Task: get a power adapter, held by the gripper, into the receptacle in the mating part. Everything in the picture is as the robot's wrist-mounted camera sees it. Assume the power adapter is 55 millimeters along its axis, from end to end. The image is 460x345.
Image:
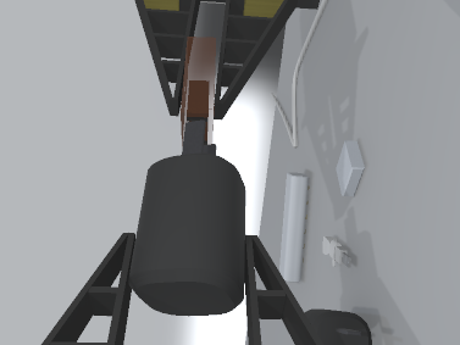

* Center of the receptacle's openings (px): x=197, y=131
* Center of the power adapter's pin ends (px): x=201, y=134
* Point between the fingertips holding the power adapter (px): x=190, y=244
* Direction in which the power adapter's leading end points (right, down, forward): [0.06, -0.78, 0.62]
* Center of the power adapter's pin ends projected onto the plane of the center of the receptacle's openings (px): x=202, y=122
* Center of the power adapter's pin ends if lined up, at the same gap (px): x=196, y=143
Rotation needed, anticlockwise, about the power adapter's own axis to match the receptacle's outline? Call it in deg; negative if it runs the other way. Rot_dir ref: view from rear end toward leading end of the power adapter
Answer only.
-18
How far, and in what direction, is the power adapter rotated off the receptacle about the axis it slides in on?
18 degrees counterclockwise
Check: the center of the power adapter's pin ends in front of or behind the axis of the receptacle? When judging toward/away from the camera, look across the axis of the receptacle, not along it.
In front
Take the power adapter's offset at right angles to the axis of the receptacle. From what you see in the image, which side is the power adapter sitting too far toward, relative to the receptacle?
The right
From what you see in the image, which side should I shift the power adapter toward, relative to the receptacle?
The left
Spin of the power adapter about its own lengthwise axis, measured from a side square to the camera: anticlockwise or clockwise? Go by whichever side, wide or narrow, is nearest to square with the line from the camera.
Anticlockwise
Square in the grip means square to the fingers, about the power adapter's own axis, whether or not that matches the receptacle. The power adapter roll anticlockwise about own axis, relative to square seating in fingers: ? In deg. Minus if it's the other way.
18
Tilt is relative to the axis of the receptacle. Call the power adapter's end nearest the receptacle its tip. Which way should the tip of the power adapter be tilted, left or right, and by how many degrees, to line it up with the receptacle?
Left, 2 degrees
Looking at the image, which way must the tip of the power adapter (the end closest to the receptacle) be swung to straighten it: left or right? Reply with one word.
left
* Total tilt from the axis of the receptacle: 2°
